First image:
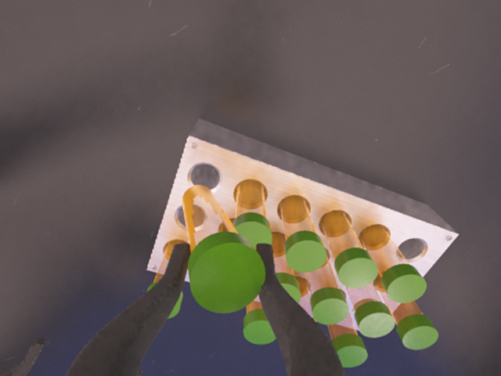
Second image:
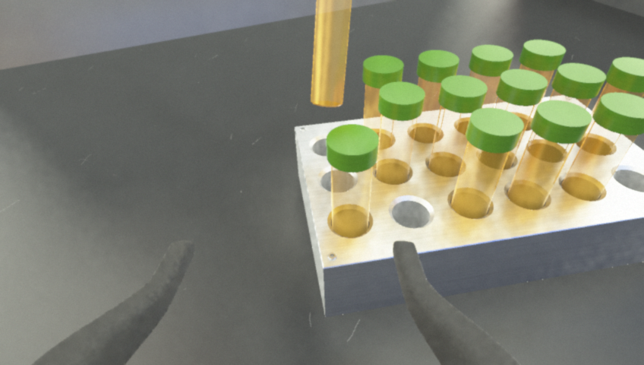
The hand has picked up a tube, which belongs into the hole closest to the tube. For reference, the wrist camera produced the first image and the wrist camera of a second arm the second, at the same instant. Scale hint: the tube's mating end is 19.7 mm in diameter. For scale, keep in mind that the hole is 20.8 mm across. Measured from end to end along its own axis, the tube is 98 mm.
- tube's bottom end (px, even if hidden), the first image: (198, 200)
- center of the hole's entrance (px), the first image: (204, 178)
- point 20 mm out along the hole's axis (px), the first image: (201, 191)
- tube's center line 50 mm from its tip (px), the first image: (208, 227)
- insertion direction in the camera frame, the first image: [0.00, -0.45, 0.89]
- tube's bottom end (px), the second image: (326, 103)
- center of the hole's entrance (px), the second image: (327, 144)
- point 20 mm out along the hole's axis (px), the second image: (327, 119)
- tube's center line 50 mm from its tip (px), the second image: (332, 16)
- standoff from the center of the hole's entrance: 32 mm
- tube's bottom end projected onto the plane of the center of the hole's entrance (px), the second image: (327, 144)
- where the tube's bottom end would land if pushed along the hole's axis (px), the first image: (204, 178)
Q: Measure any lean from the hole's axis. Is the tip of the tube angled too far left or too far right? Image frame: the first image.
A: Too far left
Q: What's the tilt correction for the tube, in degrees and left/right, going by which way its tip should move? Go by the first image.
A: 9° right
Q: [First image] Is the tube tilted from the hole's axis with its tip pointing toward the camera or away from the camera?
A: away
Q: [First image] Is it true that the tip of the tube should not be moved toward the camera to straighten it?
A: No
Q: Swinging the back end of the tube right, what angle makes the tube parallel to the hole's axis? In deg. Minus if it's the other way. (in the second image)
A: -5
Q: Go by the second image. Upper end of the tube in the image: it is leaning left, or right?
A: right
